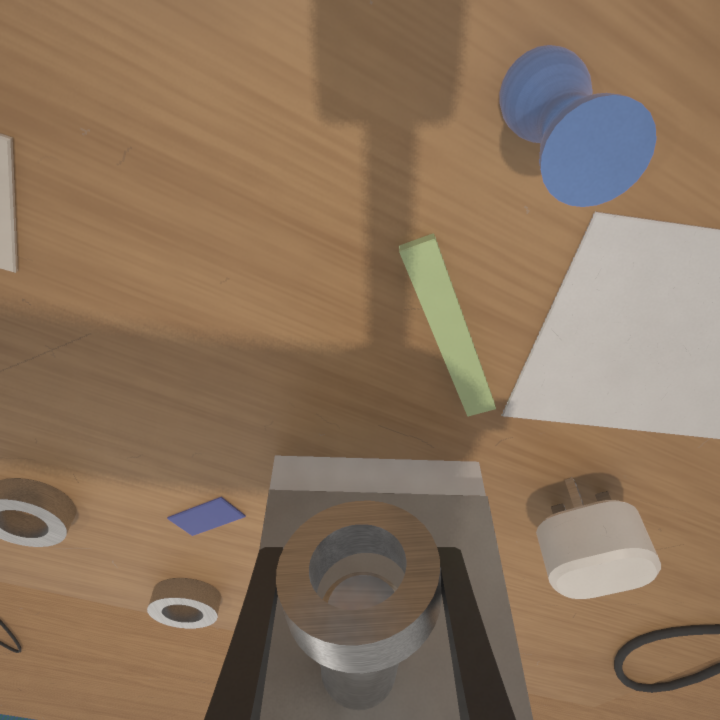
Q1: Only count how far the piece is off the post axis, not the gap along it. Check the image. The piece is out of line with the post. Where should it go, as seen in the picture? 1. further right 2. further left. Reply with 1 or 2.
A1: 1
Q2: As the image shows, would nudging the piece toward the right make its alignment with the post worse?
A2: No
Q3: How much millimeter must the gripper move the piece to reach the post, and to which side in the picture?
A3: 0.8 mm to the right
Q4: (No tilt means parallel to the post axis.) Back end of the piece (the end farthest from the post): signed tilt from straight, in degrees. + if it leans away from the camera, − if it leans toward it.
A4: 6.9°
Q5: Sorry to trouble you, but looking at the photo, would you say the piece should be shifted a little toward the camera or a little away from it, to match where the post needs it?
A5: toward
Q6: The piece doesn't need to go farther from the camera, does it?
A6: No, it doesn't.
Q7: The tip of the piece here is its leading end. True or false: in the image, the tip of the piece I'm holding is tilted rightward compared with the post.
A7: True
